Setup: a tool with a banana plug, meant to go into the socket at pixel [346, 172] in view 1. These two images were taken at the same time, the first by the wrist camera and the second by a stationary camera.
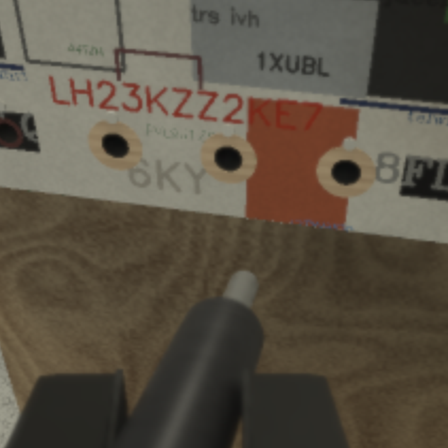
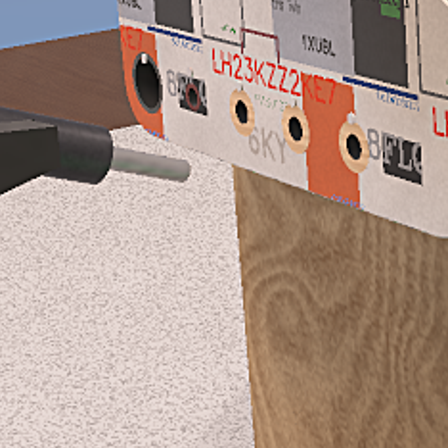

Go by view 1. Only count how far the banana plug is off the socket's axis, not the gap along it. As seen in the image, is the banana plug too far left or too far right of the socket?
Too far left
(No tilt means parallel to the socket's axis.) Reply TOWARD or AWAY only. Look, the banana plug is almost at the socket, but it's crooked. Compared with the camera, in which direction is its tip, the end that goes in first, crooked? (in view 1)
AWAY
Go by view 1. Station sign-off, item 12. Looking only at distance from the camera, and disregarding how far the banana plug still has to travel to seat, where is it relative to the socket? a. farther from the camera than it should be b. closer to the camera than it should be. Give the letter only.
a
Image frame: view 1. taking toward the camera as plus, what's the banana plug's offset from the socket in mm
-2.3 mm
